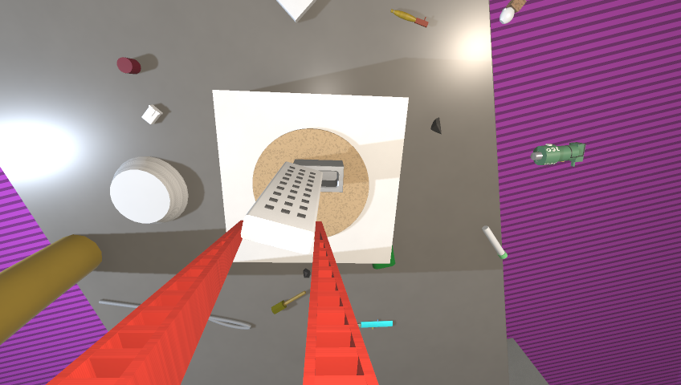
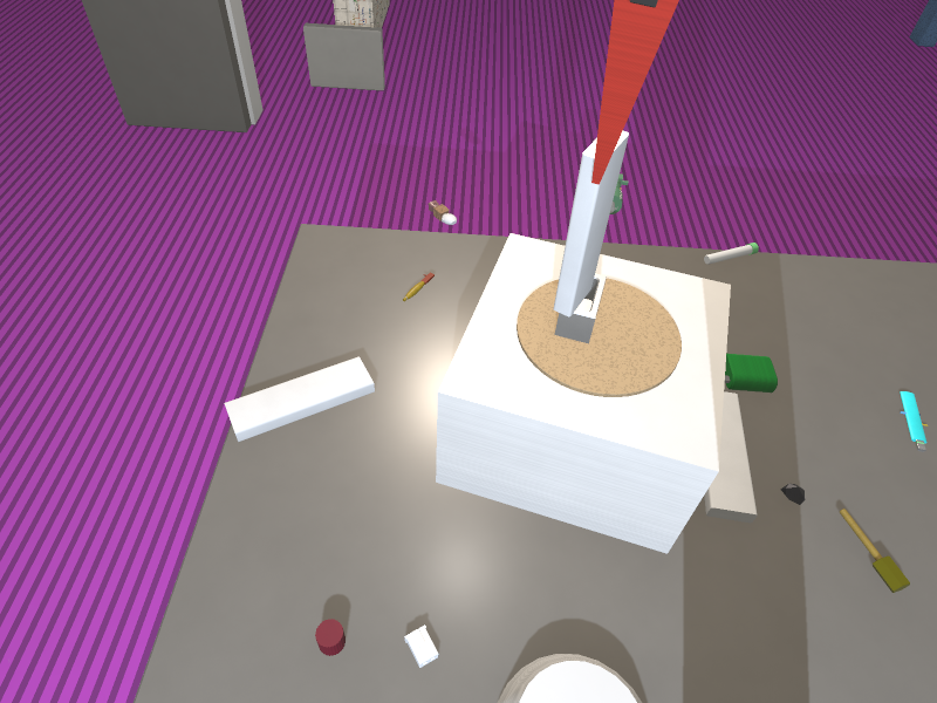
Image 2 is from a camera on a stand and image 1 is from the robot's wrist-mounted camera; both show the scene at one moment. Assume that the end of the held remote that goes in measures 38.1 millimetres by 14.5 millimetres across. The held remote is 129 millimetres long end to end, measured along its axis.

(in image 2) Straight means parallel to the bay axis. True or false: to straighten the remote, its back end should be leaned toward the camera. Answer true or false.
false
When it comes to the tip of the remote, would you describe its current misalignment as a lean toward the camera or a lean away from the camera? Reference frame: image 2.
Away
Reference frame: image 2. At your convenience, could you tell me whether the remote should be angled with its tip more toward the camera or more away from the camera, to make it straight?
Toward
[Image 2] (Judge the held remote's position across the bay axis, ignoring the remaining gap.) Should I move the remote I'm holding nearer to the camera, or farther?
I should move it farther.
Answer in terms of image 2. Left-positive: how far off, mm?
7 mm
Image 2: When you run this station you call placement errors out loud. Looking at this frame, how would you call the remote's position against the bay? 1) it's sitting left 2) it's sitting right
1
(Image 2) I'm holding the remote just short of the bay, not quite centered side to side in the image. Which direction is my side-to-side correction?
Rightward.
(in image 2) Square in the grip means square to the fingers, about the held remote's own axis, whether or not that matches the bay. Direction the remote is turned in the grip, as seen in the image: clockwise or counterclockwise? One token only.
clockwise
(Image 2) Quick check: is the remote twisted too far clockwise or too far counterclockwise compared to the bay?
clockwise
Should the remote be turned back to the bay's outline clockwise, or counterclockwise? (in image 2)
counterclockwise
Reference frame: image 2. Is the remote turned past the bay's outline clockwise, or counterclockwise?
clockwise
